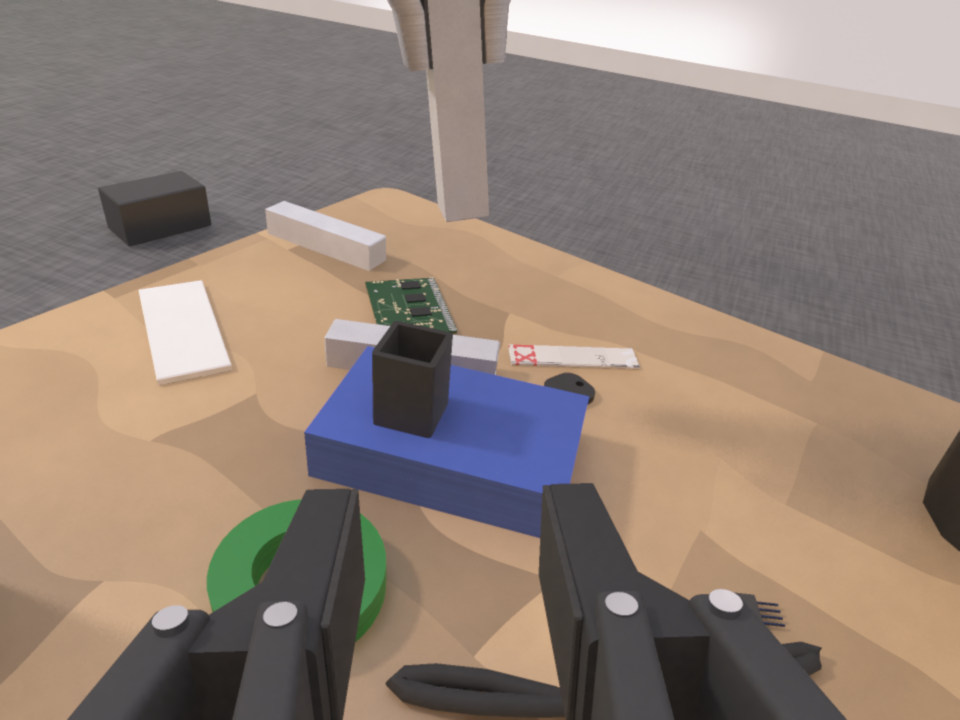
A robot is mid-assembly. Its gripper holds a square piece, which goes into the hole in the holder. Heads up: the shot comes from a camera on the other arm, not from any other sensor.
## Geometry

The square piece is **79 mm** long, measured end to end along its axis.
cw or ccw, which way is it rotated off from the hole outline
ccw
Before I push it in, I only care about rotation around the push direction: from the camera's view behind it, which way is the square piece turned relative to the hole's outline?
Counterclockwise
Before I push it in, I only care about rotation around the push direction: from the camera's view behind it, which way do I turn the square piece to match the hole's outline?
Clockwise
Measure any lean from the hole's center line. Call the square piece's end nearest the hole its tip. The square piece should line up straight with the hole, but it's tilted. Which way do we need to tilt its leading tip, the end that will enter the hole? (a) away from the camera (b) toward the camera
a
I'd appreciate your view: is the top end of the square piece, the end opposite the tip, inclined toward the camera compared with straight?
No
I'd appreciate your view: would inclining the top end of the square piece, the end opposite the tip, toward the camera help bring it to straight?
Yes
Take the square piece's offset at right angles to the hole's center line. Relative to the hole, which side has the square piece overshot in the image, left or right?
Right
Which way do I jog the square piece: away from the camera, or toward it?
toward
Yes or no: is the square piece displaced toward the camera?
No
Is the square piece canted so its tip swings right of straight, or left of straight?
Right
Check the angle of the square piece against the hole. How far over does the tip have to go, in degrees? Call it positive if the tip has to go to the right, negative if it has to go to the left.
-8°
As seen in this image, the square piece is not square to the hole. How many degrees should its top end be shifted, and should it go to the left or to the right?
8 degrees, to the right
